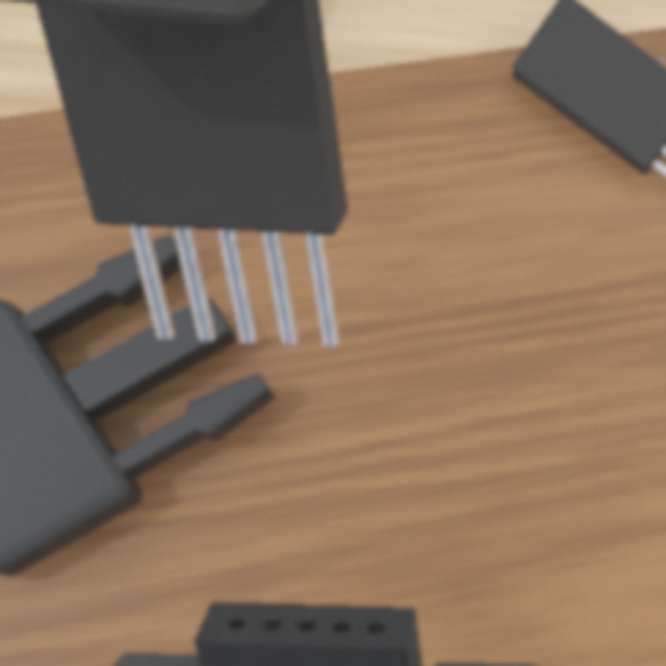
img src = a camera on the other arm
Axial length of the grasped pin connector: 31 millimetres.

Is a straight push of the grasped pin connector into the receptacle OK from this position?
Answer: Yes. It's lined up and straight, so push it straight in.
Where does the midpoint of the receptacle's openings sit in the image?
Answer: [306, 624]
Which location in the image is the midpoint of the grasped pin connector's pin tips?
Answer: [248, 339]
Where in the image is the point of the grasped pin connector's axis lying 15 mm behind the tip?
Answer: [195, 76]
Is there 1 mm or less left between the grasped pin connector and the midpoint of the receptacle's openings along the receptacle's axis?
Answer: no
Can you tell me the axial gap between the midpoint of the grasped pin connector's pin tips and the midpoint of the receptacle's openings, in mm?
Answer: 22 mm
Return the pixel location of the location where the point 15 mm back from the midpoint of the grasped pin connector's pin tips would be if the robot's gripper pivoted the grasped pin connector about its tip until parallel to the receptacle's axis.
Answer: [194, 75]
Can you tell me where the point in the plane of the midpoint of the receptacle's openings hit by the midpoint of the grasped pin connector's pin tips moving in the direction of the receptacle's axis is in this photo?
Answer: [307, 623]
